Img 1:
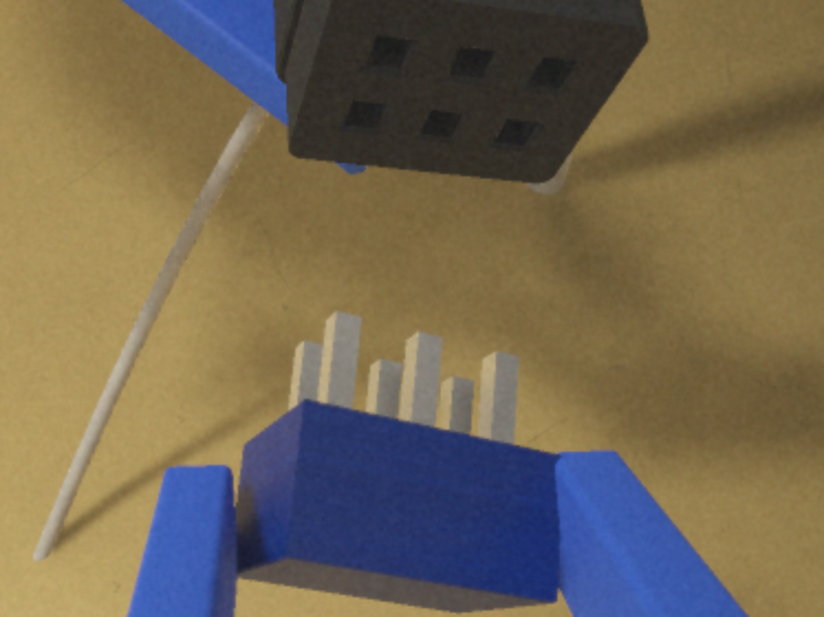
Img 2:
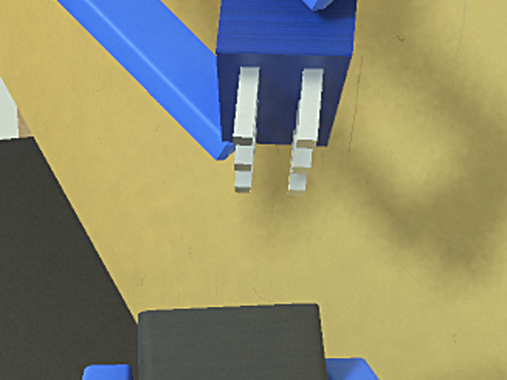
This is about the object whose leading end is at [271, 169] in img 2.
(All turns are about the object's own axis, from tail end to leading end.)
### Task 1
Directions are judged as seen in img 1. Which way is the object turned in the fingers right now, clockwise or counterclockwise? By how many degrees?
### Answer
Clockwise, 21 deg
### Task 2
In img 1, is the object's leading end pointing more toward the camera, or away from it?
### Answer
Away
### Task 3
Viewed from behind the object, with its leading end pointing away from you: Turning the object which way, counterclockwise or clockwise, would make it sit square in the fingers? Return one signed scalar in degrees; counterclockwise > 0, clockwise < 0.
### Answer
21
